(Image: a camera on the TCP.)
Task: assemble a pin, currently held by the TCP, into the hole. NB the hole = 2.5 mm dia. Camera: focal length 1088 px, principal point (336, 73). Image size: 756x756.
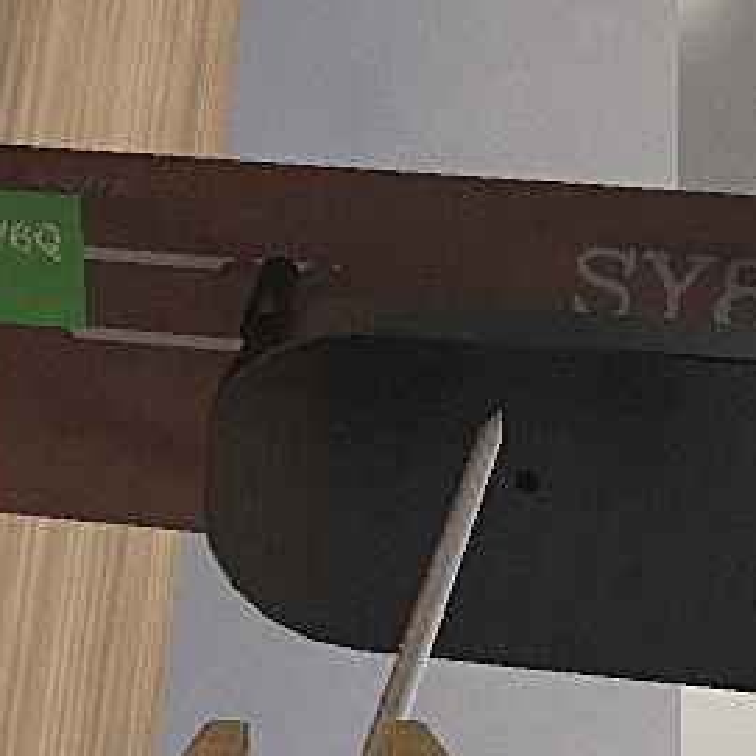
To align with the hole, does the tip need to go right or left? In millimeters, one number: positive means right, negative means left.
2.3
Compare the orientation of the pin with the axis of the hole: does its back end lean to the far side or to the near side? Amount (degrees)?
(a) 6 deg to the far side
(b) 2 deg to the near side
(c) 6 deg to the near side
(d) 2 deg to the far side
d
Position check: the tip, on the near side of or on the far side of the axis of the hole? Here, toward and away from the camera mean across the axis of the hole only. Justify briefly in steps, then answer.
Tip at (498, 411), hole at (528, 481)
Gap along the axis ≈ 4.0 mm
Pushed straight in, it lands at (497, 386)
Its miss has a component of 95.7 px to the near side
Scale that way ≈ 8.44 px/mm
Offset = 95.7 / 8.44 = 11.3 mm
Answer: Near side
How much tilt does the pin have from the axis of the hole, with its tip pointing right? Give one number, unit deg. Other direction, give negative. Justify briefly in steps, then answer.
Tip at (498, 411)
30 mm back along its center line: (404, 678)
If it were straight, that would be at (515, 677)
The difference has a component of 112.4 px left
At about 14.27 px/mm, that's 112.4 / 14.27 = 7.9 mm
Its back end leans asin(7.9 / 30) = 15° that way, so its tip points right
Answer: 15
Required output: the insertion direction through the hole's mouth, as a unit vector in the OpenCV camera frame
[0.10, -0.32, 0.94]
